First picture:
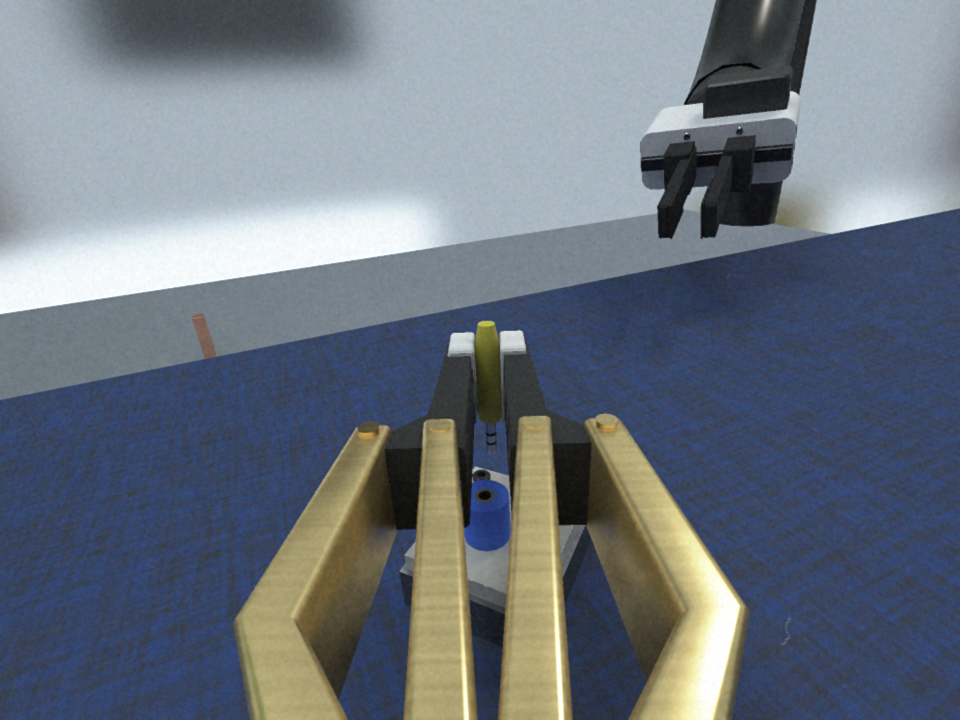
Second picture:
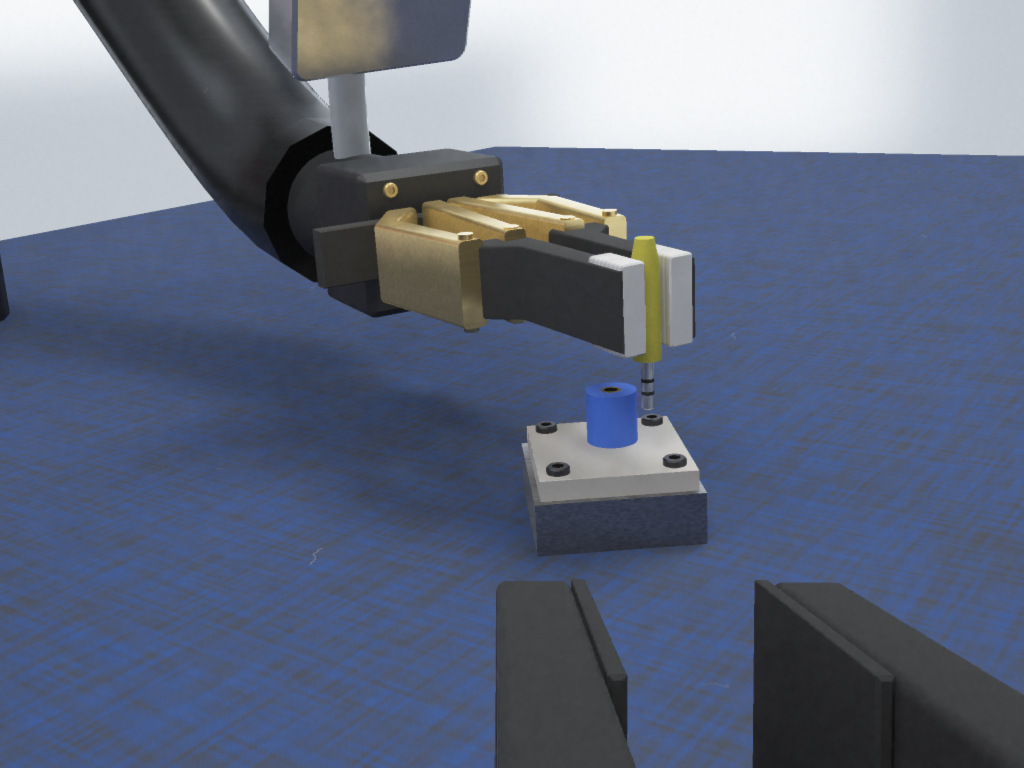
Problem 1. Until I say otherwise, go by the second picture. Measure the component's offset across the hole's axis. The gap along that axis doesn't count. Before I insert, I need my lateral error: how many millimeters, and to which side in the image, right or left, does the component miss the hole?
10.1 mm, right
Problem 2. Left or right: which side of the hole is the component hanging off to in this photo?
right
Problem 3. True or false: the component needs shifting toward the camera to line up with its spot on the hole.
False
